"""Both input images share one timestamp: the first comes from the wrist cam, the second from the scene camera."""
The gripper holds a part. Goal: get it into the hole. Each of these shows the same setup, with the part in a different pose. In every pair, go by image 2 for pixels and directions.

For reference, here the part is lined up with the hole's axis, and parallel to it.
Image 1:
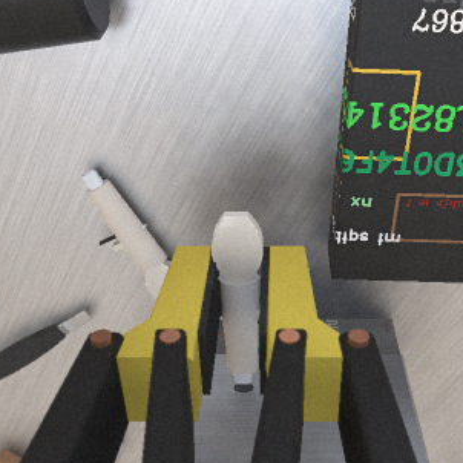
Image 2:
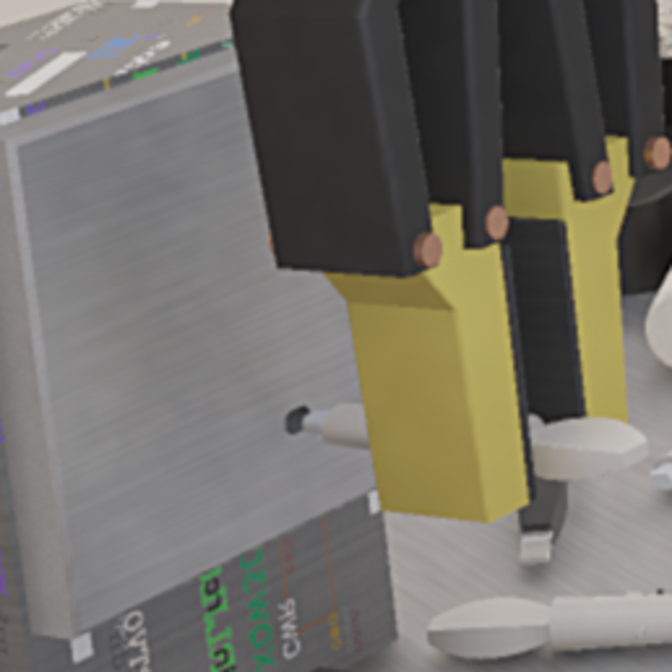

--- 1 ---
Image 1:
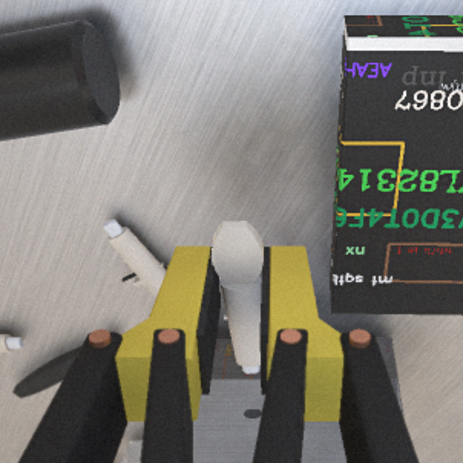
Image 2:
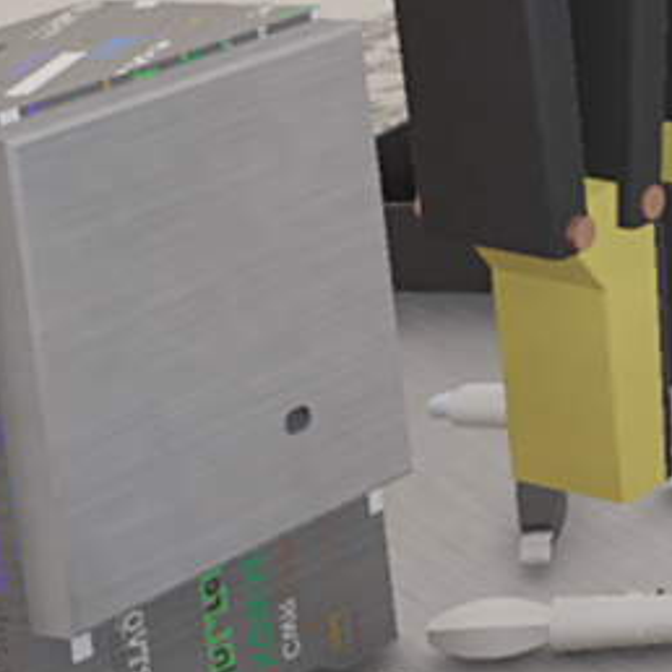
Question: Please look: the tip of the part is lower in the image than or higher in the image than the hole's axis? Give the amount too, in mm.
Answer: 4.2 mm higher

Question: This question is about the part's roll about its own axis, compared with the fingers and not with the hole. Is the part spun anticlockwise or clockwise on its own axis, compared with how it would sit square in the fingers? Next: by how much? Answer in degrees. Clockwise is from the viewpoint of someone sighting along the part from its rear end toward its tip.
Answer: 0.3° anticlockwise

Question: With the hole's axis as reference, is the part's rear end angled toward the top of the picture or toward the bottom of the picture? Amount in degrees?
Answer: 2.9° up

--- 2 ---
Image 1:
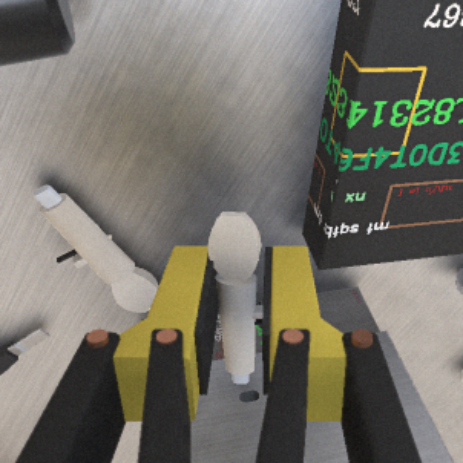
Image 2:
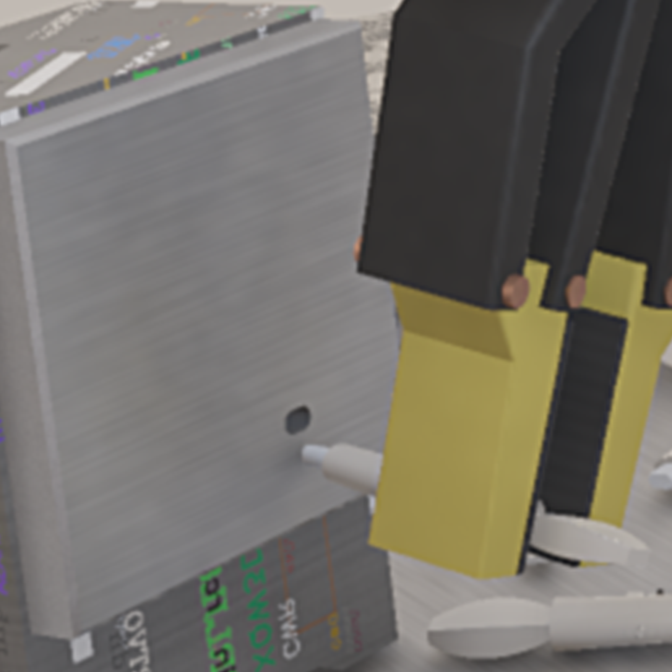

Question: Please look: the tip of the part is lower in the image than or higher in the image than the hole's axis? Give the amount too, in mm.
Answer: 4.9 mm lower

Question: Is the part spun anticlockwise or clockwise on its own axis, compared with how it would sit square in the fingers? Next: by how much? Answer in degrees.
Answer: 6.5° clockwise

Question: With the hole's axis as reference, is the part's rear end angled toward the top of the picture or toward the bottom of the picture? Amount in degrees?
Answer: 9.5° down

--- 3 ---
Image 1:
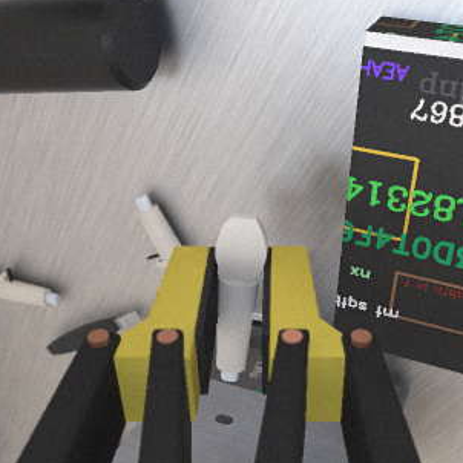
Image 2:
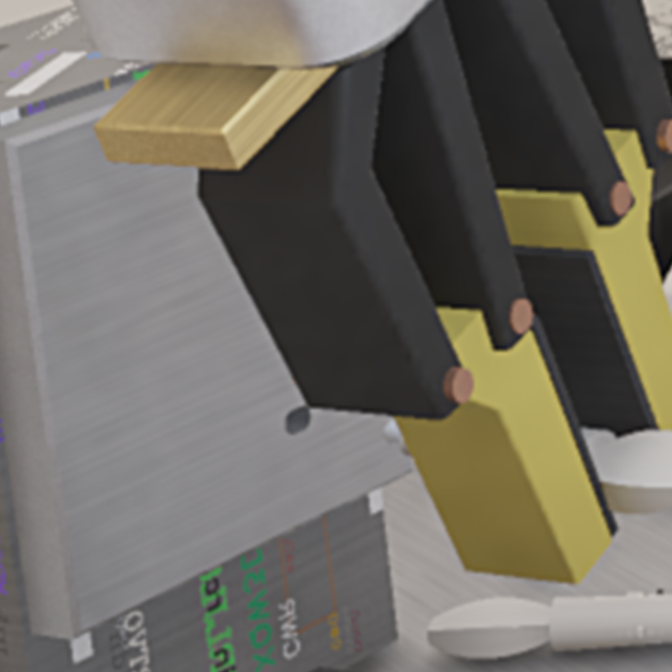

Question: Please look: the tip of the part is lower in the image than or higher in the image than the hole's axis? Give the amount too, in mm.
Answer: 0.2 mm higher

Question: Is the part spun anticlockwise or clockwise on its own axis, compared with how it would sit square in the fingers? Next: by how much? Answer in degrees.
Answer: 5.4° clockwise

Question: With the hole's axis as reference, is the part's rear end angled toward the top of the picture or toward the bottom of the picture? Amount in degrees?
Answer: 2.9° down

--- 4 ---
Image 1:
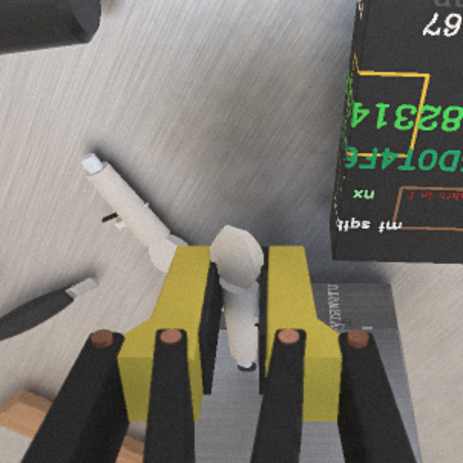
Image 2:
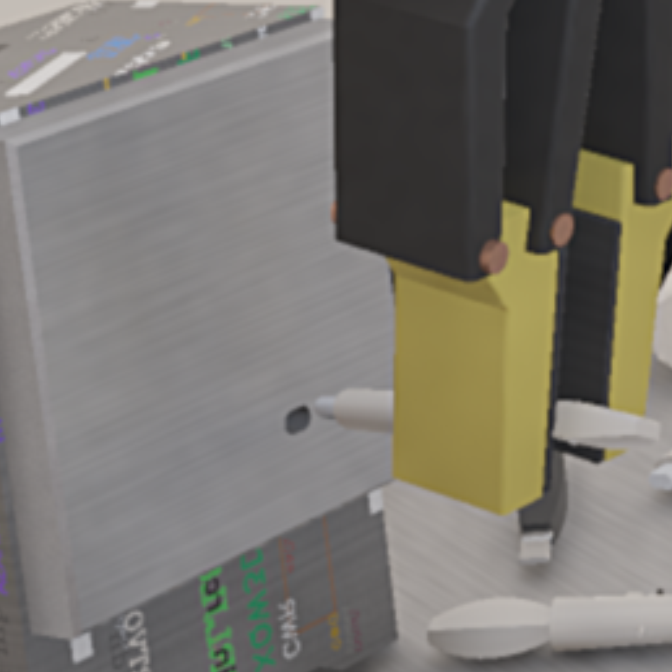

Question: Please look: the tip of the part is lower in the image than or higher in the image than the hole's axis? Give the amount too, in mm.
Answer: 2.2 mm higher

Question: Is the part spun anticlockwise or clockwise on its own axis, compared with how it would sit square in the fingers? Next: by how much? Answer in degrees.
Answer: 24.7° clockwise

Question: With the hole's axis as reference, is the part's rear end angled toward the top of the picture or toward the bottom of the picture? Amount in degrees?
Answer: 1.4° up
